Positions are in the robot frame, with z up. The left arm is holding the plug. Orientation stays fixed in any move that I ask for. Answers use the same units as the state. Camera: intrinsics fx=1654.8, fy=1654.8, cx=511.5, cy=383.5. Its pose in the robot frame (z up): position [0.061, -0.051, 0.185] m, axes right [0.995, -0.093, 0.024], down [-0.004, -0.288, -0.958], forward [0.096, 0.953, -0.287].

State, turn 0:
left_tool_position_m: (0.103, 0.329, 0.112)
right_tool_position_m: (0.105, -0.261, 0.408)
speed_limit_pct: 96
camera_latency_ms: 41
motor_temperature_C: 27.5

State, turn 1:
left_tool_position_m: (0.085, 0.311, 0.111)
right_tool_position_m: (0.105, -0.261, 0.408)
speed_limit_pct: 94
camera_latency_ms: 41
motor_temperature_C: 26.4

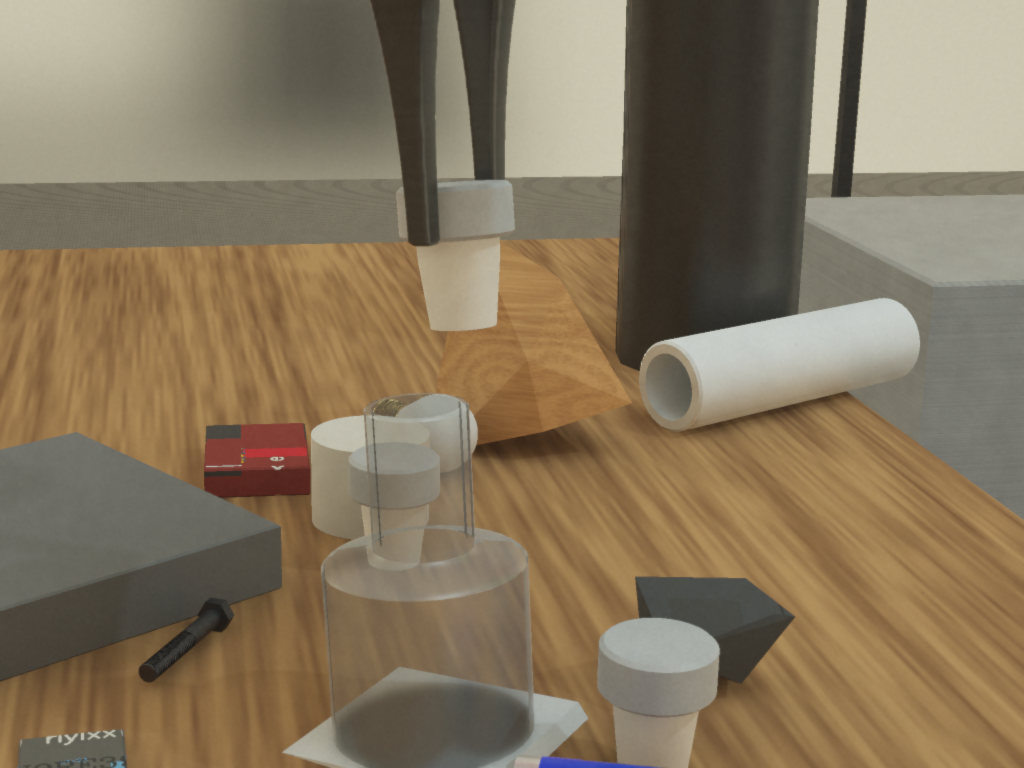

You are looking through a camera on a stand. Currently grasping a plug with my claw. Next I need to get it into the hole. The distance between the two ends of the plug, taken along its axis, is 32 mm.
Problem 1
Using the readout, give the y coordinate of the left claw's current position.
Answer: 0.311 m
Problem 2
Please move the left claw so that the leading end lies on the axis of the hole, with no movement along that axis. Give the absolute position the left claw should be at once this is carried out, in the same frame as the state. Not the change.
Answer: (0.073, 0.294, 0.111)
